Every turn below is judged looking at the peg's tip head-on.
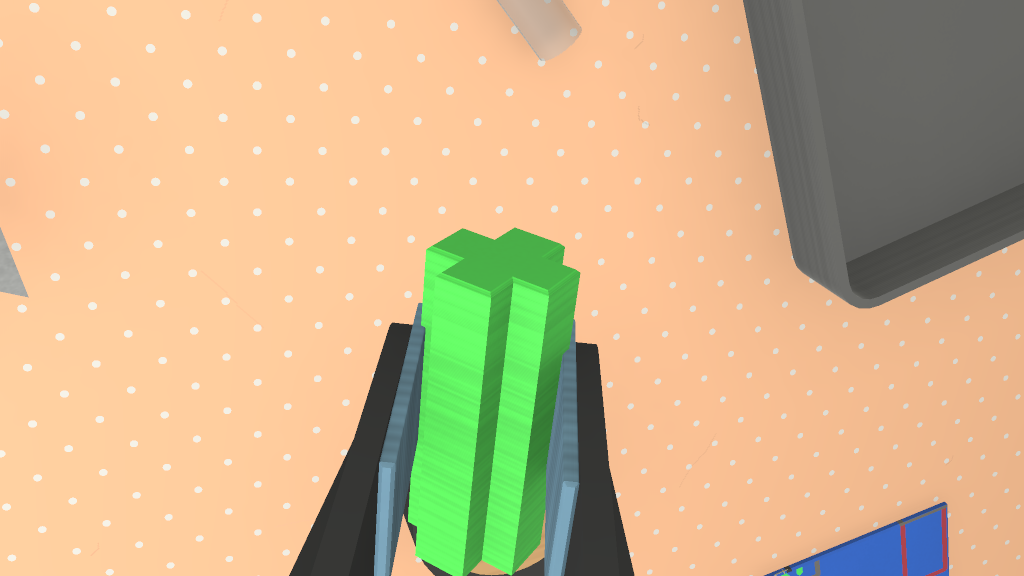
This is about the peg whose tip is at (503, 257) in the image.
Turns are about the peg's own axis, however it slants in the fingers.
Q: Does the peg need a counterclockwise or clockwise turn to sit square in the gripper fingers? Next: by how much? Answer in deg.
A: counterclockwise, 29°
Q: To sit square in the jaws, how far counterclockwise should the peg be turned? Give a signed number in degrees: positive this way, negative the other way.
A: 29
